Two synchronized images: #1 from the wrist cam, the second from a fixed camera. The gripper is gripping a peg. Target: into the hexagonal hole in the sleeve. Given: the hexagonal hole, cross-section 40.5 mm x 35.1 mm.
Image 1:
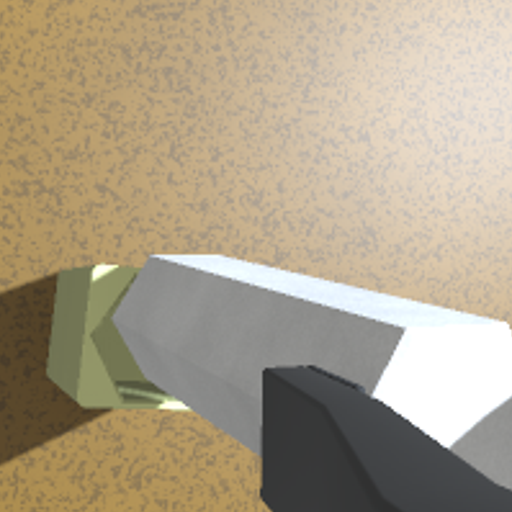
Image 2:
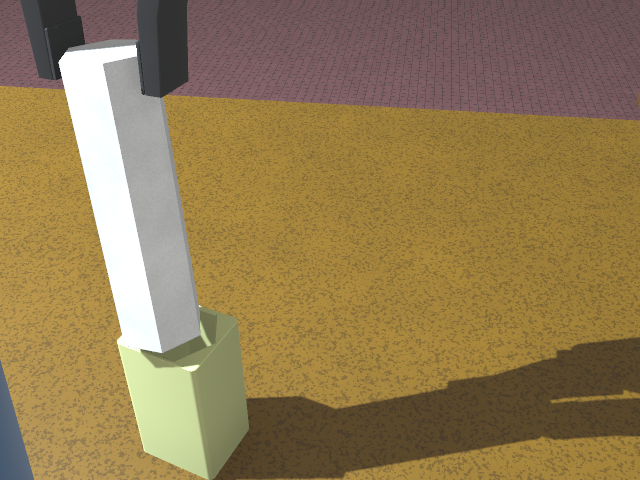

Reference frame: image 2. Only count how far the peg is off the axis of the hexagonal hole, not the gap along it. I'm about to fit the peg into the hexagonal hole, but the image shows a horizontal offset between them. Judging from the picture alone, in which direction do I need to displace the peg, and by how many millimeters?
Right, 6.6 mm.
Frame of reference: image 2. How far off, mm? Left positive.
6.6 mm
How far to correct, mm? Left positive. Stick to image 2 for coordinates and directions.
-6.6 mm
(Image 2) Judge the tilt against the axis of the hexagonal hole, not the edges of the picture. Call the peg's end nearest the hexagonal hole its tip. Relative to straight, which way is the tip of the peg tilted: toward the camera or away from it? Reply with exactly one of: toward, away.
toward
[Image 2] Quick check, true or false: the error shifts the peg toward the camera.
True
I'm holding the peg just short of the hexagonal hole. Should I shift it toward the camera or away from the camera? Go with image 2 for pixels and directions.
I should shift it away from the camera.
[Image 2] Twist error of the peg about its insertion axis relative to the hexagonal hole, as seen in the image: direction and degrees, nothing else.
counterclockwise 6°
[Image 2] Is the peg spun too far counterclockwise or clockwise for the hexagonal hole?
Counterclockwise
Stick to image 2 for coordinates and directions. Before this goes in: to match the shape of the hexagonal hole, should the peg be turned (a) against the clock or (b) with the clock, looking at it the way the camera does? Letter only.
b
